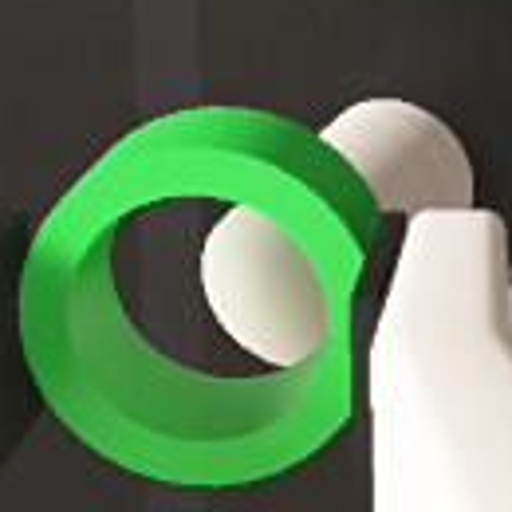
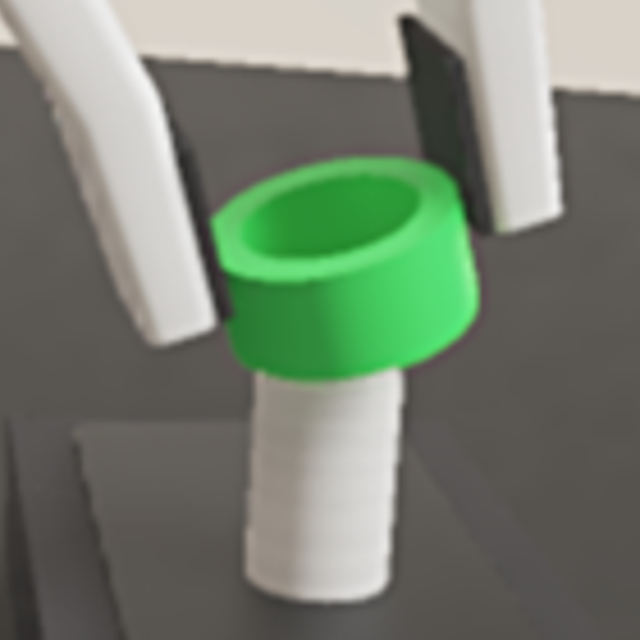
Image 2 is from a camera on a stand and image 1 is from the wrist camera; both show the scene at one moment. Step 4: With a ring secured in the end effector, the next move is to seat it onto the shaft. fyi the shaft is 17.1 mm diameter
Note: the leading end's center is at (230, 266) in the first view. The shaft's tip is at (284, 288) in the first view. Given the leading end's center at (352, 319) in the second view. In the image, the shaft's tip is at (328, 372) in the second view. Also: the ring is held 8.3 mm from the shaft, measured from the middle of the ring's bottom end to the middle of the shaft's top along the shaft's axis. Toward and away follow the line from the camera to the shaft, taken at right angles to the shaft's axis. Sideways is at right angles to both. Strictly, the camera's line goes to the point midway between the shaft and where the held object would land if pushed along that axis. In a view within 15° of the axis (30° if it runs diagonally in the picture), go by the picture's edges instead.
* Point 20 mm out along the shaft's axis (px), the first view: (175, 397)
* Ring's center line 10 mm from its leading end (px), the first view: (207, 304)
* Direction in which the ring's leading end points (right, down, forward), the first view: [0.00, -0.25, 0.97]
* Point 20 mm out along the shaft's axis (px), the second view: (339, 209)
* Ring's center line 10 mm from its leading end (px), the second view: (336, 244)
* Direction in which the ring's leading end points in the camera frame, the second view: [0.24, 0.85, 0.48]
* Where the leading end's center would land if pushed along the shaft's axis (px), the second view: (347, 387)
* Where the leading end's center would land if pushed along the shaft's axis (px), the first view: (274, 225)
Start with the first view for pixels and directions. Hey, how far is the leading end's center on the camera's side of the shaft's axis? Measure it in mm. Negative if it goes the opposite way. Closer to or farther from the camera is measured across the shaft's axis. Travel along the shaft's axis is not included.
+4
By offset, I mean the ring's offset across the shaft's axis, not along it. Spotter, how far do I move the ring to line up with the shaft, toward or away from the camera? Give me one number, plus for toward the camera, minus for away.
-4 mm
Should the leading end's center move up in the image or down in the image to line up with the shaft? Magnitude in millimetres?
Down, 5 mm
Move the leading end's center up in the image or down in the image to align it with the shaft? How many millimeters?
Down, 5 mm
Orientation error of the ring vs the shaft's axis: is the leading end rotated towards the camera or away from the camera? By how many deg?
Away, 19°
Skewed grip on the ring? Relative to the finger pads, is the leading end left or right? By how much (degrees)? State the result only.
0°
